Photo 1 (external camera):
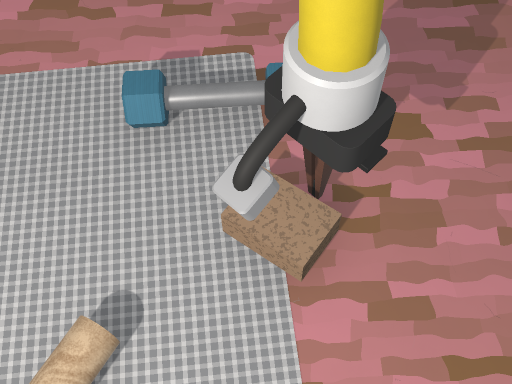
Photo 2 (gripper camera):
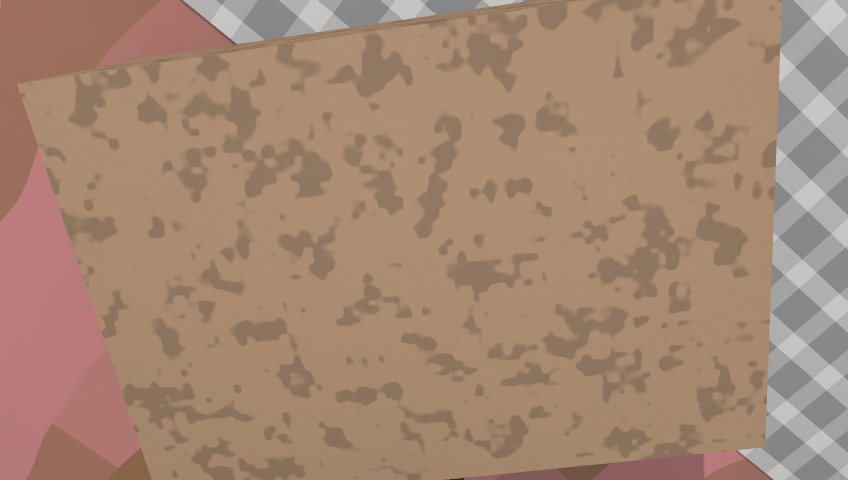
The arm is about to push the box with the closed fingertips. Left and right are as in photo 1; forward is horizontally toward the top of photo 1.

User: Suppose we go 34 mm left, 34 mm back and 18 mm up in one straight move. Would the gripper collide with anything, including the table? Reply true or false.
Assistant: true
